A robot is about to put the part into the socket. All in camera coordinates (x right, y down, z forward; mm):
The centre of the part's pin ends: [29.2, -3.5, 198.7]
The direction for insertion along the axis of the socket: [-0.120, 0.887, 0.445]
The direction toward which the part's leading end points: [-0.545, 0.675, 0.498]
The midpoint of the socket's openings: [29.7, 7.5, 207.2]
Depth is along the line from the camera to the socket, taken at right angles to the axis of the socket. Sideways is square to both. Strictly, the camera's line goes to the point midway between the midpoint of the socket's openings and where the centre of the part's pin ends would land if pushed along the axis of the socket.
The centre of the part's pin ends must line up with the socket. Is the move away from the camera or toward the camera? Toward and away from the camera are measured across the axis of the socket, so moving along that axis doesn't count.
away
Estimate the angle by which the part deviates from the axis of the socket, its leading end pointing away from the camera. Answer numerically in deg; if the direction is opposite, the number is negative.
3
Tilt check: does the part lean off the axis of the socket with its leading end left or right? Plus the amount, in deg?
left, 28°
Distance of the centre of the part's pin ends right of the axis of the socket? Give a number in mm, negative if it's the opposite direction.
-1.5
